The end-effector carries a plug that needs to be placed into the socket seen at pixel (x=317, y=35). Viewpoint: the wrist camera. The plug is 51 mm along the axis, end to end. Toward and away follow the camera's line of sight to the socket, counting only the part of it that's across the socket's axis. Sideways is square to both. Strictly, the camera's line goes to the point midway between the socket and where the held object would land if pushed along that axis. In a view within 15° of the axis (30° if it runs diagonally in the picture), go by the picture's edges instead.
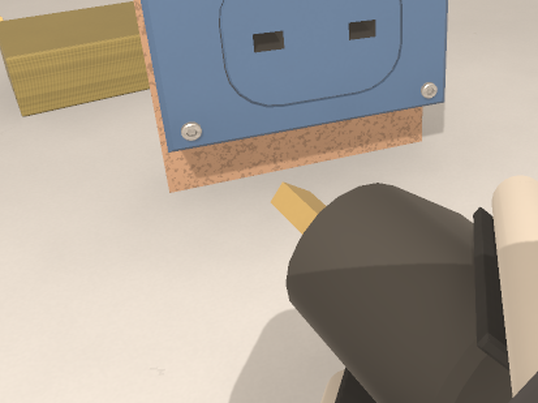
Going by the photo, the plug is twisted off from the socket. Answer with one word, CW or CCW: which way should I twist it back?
CCW
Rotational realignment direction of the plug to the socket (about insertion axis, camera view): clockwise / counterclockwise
counterclockwise
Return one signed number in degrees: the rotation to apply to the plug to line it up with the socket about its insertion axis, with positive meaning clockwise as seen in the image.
-39.8
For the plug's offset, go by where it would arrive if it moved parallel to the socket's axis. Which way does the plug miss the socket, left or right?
left
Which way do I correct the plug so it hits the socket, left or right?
right
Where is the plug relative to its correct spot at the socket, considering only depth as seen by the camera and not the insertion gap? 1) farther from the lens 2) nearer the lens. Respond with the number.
1
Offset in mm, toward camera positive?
-10 mm
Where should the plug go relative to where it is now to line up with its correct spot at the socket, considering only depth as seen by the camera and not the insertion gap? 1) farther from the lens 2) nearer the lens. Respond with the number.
2
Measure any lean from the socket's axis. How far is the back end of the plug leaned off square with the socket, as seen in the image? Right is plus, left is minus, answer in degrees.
13.9°
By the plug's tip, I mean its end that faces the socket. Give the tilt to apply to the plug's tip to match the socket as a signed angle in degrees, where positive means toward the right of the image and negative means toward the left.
+13.9°
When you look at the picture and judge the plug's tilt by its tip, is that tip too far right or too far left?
The tip is too far left.
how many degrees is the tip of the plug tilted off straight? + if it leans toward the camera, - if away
+6.1°
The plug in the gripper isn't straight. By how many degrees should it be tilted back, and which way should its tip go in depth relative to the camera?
6.1°, tip away from the camera
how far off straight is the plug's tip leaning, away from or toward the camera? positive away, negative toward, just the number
-6.1°
